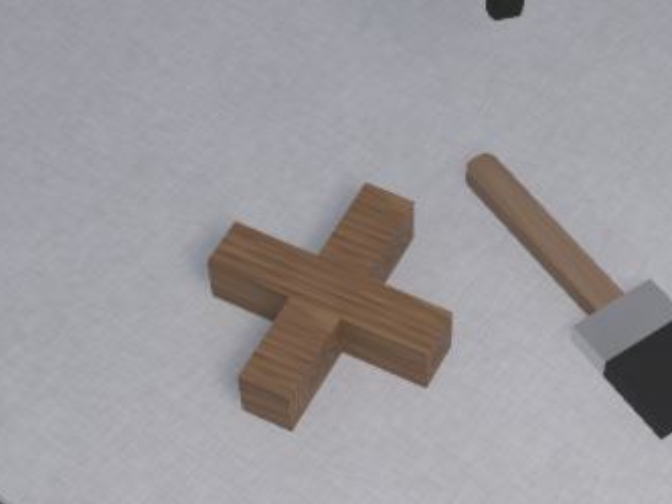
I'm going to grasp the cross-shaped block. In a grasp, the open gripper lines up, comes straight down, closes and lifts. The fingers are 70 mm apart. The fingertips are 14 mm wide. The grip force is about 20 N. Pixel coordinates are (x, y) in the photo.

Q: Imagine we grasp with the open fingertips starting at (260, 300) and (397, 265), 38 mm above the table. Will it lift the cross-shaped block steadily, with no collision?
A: No
